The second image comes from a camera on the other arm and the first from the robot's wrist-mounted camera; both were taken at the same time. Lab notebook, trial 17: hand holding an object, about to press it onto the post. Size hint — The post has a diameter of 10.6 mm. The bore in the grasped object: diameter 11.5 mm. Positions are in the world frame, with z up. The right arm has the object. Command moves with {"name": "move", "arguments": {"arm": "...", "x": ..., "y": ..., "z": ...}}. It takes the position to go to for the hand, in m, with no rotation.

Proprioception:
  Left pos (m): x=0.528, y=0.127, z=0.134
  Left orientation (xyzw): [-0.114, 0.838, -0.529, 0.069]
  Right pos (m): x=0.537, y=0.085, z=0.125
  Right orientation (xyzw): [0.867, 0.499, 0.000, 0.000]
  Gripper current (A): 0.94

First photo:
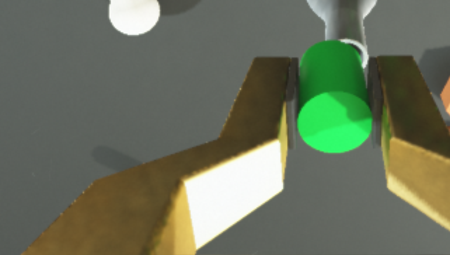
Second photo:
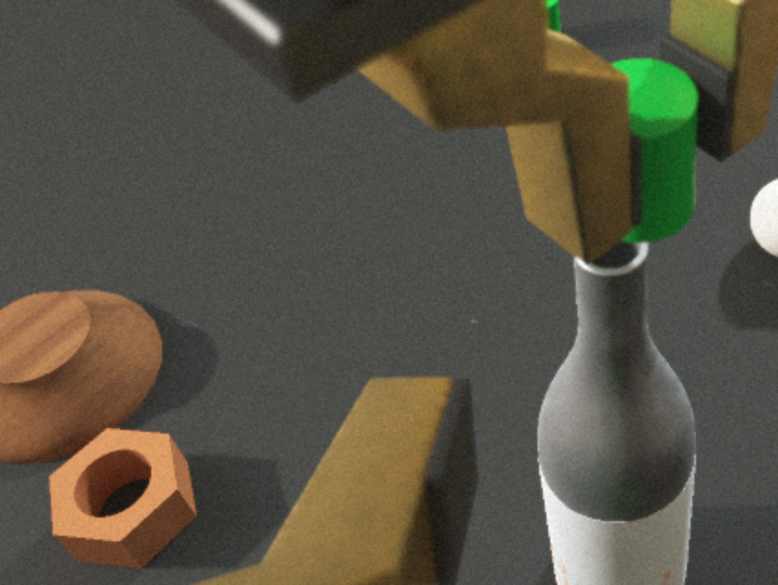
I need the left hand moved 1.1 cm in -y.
{"name": "move", "arguments": {"arm": "left", "x": 0.528, "y": 0.116, "z": 0.134}}
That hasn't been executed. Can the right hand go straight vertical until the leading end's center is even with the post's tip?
{"name": "move", "arguments": {"arm": "right", "x": 0.537, "y": 0.085, "z": 0.117}}
